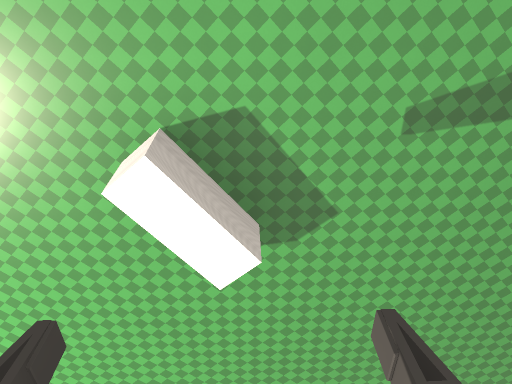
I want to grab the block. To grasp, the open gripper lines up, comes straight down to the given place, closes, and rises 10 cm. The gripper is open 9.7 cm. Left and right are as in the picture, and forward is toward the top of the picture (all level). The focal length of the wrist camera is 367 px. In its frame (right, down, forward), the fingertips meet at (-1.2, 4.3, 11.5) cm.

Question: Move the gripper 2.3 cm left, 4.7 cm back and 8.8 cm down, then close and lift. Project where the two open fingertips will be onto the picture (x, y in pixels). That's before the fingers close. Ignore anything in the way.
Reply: (107, 263) and (275, 258)

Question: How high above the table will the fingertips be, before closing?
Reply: 1.4 cm

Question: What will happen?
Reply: It slips out as the fingers close.

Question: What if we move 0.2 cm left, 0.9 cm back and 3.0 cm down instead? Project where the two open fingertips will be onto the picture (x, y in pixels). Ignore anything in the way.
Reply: (96, 284) and (341, 277)

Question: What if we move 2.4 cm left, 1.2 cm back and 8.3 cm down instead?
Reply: (89, 217) and (276, 212)
